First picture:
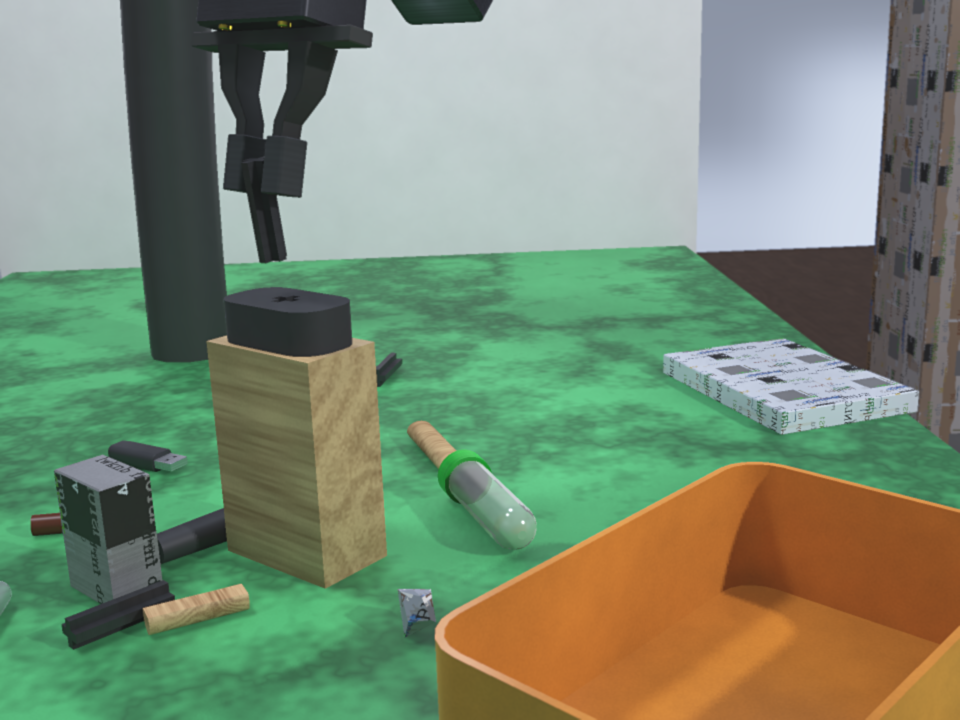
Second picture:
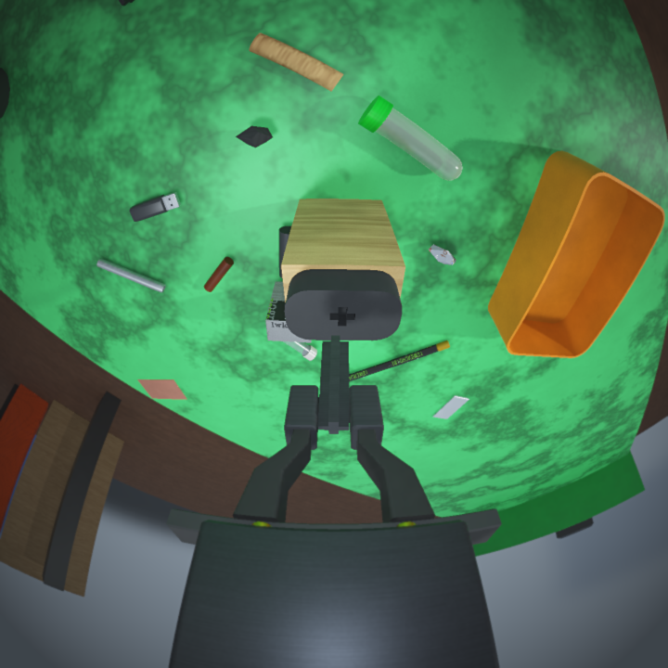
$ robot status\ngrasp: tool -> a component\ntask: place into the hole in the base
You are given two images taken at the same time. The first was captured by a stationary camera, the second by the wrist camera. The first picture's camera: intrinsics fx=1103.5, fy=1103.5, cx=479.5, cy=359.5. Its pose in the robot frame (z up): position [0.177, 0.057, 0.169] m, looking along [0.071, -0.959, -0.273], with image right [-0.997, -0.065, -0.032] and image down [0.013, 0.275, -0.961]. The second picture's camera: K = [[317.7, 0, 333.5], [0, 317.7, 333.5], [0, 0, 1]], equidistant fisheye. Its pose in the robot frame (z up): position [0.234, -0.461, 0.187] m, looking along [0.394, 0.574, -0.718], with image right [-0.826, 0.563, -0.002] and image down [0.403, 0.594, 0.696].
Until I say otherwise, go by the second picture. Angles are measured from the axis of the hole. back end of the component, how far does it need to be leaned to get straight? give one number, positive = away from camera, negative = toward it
-6°
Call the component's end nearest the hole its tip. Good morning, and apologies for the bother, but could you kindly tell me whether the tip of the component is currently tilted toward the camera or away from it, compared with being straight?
Toward
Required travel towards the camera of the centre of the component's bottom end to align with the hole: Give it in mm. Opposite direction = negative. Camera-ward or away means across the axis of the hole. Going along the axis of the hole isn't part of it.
2
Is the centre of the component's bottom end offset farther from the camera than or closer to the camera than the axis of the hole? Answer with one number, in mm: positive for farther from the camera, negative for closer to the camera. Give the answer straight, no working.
2
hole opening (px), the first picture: [285, 298]
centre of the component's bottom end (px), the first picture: [273, 259]
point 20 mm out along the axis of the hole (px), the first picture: [281, 250]
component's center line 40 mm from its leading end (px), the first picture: [255, 161]
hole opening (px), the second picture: [342, 316]
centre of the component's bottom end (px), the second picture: [335, 343]
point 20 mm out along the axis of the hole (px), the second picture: [343, 347]
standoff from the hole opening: 16 mm
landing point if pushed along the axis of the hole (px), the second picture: [335, 319]
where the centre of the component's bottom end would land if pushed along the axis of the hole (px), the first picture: [276, 298]
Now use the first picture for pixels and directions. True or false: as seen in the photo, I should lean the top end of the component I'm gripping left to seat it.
False
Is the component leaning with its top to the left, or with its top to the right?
Top to the left
